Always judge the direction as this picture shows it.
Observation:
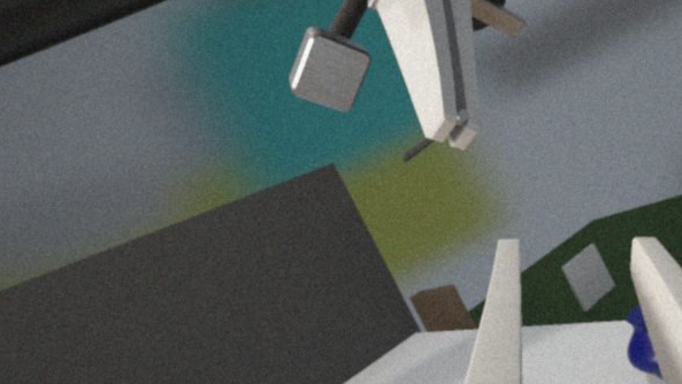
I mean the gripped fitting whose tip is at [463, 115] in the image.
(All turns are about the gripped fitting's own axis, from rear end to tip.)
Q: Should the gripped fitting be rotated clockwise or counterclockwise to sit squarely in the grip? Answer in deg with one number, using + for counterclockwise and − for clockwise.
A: 27
